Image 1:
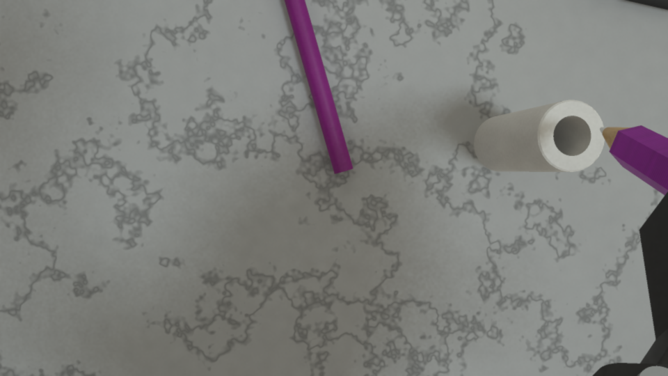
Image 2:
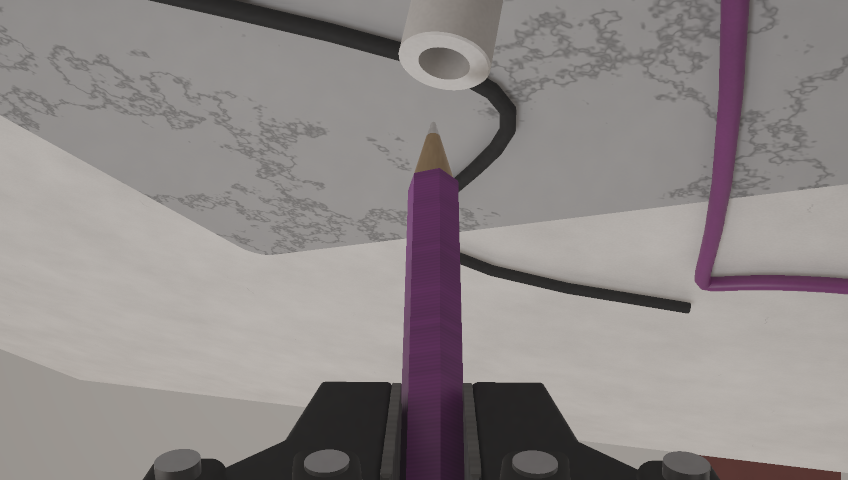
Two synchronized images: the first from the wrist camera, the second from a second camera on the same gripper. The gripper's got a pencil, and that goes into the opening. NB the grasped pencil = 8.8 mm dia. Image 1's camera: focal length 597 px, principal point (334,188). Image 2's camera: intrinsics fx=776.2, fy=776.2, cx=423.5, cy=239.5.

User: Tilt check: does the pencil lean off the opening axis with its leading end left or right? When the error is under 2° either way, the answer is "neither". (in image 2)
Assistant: left
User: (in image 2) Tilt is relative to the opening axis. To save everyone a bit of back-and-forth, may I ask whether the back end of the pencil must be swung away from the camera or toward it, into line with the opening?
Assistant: Away
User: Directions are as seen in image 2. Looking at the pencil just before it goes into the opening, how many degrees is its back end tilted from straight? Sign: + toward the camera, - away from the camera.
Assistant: +18.0°
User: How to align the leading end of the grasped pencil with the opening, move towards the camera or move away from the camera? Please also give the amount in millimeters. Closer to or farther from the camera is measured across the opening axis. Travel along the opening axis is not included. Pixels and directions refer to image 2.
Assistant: 0.8 mm towards
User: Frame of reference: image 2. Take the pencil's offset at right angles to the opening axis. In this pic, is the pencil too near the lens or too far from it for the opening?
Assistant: Too far
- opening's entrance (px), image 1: (572,135)
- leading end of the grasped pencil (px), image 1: (601,128)
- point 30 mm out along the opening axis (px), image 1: (653,126)
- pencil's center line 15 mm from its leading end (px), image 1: (630,145)
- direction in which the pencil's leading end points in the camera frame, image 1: [0.05, -0.31, 0.95]
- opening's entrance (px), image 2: (444,63)
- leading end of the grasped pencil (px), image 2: (433,123)
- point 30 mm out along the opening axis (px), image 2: (414,205)
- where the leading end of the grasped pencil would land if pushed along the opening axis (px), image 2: (445,66)
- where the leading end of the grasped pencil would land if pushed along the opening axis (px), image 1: (571,132)
